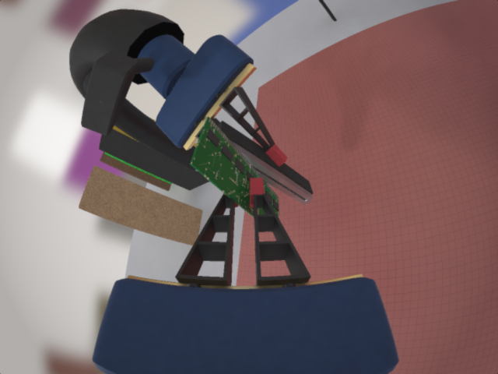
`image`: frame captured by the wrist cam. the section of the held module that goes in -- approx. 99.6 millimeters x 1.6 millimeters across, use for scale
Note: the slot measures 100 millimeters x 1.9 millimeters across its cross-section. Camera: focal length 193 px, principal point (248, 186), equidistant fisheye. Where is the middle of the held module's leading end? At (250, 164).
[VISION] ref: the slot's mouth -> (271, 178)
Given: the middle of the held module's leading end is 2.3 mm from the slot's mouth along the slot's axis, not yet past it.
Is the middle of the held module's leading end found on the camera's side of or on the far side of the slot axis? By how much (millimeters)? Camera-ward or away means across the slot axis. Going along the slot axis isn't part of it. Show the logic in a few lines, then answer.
Leading end at (250, 164), slot at (271, 178)
Gap along the axis ≈ 2.3 mm
Pushed straight in, it lands at (249, 162)
Its miss has a component of 18.9 px towards the camera
Scale that way ≈ 0.92 px/mm
Offset = 18.9 / 0.92 = 20.5 mm
So: 20.5 mm to the camera's side
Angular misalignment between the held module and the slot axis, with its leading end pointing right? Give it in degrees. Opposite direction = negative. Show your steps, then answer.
Leading end at (250, 164)
30 mm back along its center line: (247, 198)
If it were straight, that would be at (252, 195)
The difference has a component of 5.7 px left
At about 1.53 px/mm, that's 5.7 / 1.53 = 3.7 mm
Its tail end leans asin(3.7 / 30) = 7° that way, so its leading end points right
So: 7
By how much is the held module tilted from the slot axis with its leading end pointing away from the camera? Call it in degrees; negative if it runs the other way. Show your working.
Leading end at (250, 164)
30 mm back along its center line: (247, 198)
If it were straight, that would be at (252, 195)
The difference has a component of 2.9 px away from the camera
At about 0.98 px/mm, that's 2.9 / 0.98 = 3.0 mm
Its tail end leans asin(3.0 / 30) = 6° that way, so its leading end points towards the camera
So: -6
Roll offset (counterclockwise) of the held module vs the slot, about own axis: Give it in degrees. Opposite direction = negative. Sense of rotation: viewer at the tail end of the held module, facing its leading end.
-18
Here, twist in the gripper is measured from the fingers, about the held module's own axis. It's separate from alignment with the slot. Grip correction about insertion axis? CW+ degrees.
+31°
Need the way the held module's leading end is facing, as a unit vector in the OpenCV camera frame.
[0.05, -0.81, 0.58]
